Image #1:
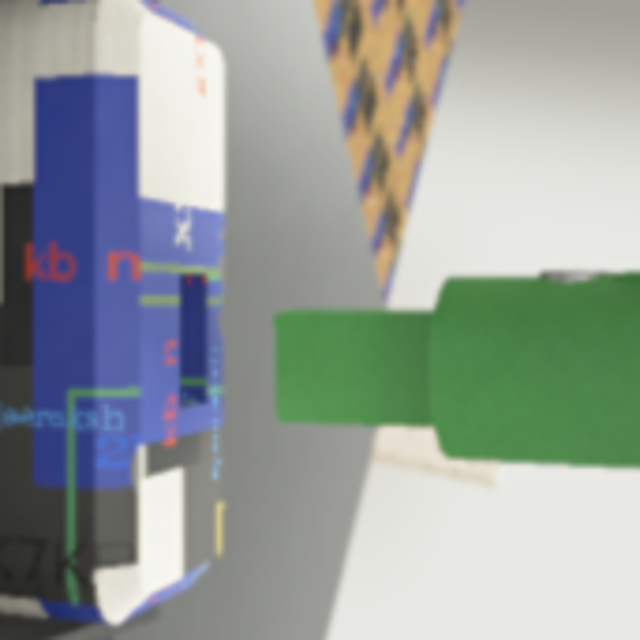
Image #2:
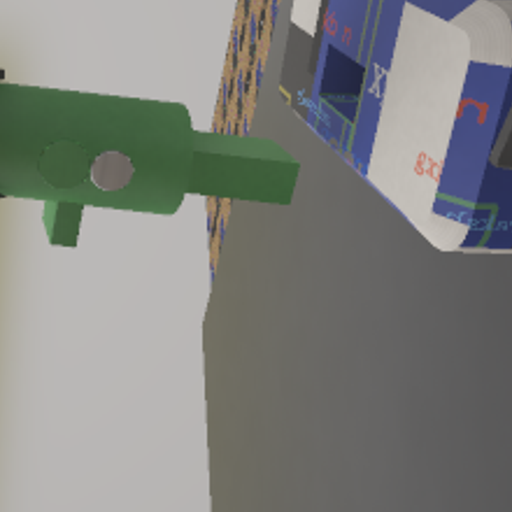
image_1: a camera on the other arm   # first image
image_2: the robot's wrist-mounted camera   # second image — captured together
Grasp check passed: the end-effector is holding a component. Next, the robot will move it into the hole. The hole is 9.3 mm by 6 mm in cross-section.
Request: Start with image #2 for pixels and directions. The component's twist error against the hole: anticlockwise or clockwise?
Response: The twist error is anticlockwise.
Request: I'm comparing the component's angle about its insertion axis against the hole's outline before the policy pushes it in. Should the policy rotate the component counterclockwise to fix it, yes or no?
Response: No.
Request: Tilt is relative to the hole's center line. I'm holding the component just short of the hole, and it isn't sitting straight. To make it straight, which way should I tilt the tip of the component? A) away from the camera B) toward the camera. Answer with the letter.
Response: B
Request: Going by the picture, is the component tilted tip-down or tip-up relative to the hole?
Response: tip-down
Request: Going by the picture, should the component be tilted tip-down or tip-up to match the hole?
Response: tip-up
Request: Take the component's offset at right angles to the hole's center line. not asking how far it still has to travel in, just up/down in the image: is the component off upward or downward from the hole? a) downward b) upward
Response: a
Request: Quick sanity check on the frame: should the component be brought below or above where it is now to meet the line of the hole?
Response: Above
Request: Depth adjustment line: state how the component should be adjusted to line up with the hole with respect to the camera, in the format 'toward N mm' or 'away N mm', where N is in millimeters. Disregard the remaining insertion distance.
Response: toward 5.9 mm
